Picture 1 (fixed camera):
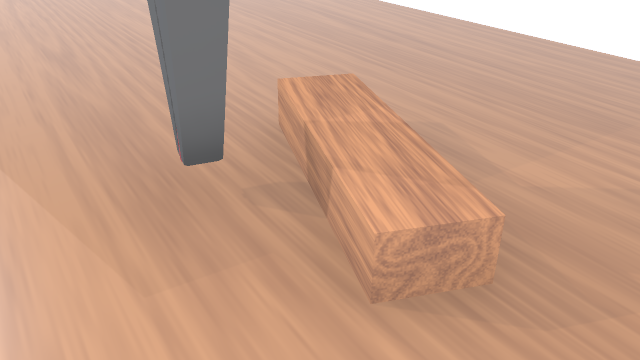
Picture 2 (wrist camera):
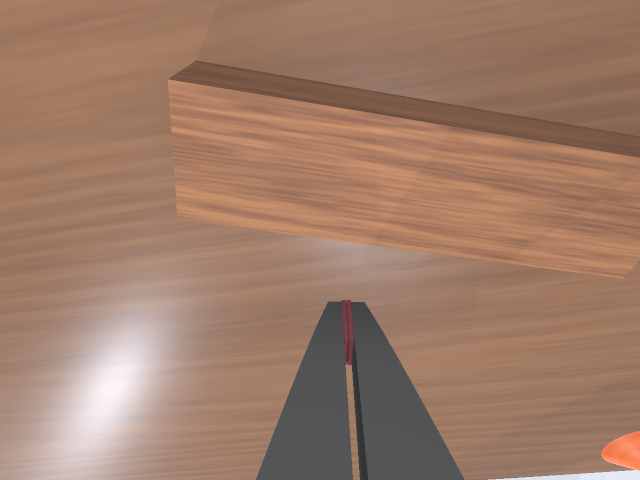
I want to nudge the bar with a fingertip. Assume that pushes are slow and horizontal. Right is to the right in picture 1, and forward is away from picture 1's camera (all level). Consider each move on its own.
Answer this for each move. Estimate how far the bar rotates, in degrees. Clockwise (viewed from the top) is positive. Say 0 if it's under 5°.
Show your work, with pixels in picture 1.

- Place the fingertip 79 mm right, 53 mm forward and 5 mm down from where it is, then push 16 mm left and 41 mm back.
Center of mass: [359, 156]
Path: [392, 120] to [363, 157]
Looking along the push, its line passes 1 mm right of the center of mass.
The fingertip meets that side 54° from head-on, so it slides along it, and the force ends up right of the center of mass.
That turns it counterclockwise.
Answer: -9

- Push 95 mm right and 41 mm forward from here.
Center of mass: [359, 156]
Path: [200, 157] to [433, 120]
Looking along the push, its line passes 21 mm left of the center of mass.
Pushing on the left turns it clockwise.
Answer: 48

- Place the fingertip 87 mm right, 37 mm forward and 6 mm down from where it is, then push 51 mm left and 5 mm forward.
Center of mass: [359, 156]
Path: [415, 134] to [301, 130]
Looking along the push, its line passes 36 mm right of the center of mass.
Pushing on the right turns it counterclockwise.
Answer: -29

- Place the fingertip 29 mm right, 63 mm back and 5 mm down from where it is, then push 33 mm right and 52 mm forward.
Center of mass: [359, 156]
Path: [262, 272] to [366, 185]
Looking along the push, its line passes 9 mm right of the center of mass.
Pushing on the right turns it counterclockwise.
Answer: -12

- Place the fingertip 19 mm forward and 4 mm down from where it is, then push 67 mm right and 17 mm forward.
Center of mass: [359, 156]
Path: [210, 146] to [371, 131]
Looking along the push, its line passes 30 mm left of the center of mass.
Pushing on the left turns it clockwise.
Answer: 32
